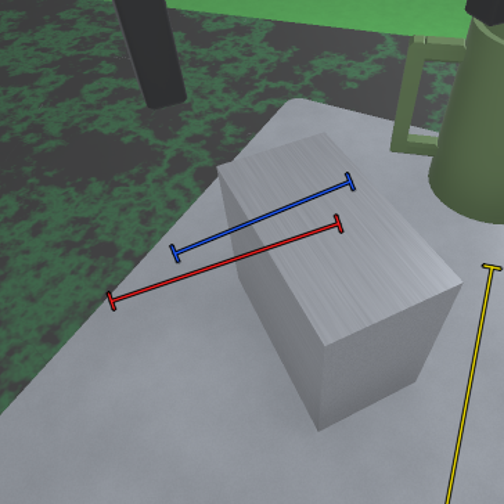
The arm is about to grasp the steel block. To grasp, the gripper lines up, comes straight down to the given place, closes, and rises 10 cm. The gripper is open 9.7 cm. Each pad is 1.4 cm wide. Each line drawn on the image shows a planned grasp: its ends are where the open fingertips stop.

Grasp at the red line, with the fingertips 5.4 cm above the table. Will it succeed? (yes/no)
no
